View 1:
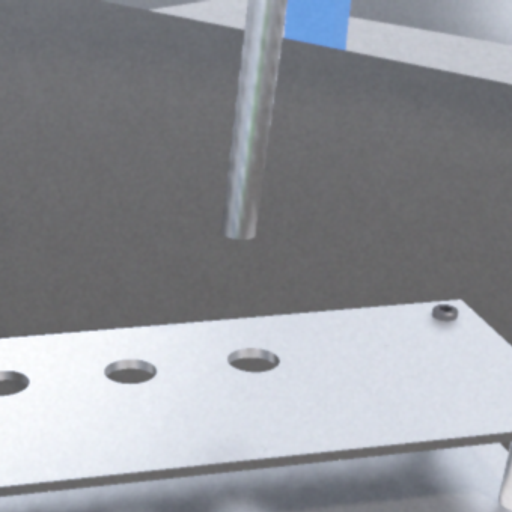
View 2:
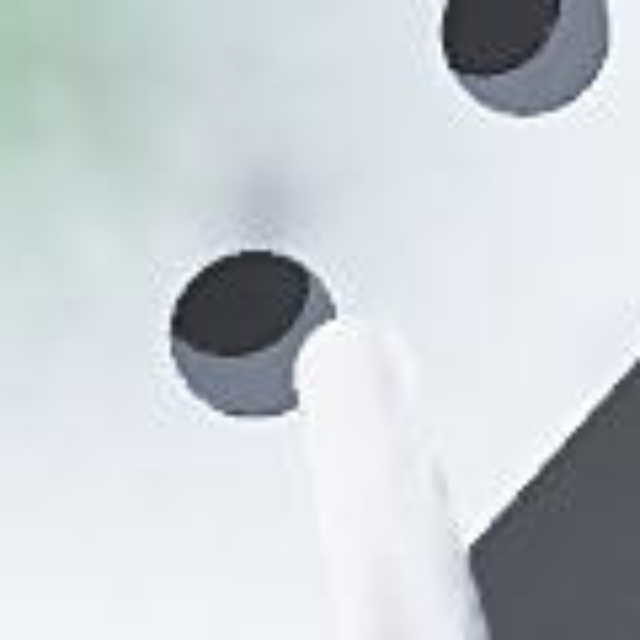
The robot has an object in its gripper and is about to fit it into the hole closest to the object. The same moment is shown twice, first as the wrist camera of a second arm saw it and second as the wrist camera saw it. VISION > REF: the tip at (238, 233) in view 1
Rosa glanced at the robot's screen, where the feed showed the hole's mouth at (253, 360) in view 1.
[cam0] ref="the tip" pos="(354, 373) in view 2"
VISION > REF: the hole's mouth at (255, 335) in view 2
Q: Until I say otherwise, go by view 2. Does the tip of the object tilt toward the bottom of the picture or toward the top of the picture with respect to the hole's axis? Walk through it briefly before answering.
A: Tip at (354, 373)
30 mm back along its center line: (403, 589)
If it were straight, that would be at (436, 526)
The difference has a component of 62.6 px toward the bottom of the picture
At about 27.06 px/mm, that's 62.6 / 27.06 = 2.3 mm
Its back end leans asin(2.3 / 30) = 4° that way, so its tip points toward the top of the picture
Answer: up
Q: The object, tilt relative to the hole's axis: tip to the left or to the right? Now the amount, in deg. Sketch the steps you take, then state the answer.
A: Tip at (354, 373)
30 mm back along its center line: (403, 589)
If it were straight, that would be at (436, 526)
The difference has a component of 33.4 px to the left
At about 27.65 px/mm, that's 33.4 / 27.65 = 1.2 mm
Its back end leans asin(1.2 / 30) = 2° that way, so its tip points to the right
Answer: right, 2°
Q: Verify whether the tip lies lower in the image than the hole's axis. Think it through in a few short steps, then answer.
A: Tip at (354, 373), hole at (255, 335)
Gap along the axis ≈ 20.4 mm
Pushed straight in, it lands at (312, 294)
Its miss has a component of 39.2 px toward the top of the picture
Scale that way ≈ 20.75 px/mm
Offset = 39.2 / 20.75 = 1.9 mm
Answer: no
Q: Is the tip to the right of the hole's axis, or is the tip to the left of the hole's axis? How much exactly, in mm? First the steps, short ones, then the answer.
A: Tip at (354, 373), hole at (255, 335)
Gap along the axis ≈ 20.4 mm
Pushed straight in, it lands at (312, 294)
Its miss has a component of 57.9 px to the right
Scale that way ≈ 21.03 px/mm
Offset = 57.9 / 21.03 = 2.8 mm
Answer: right, 2.8 mm
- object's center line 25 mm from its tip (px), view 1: (261, 50)
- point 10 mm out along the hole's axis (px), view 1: (257, 300)
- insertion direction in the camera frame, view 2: [-0.15, -0.21, 0.97]
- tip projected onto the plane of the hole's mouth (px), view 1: (231, 359)
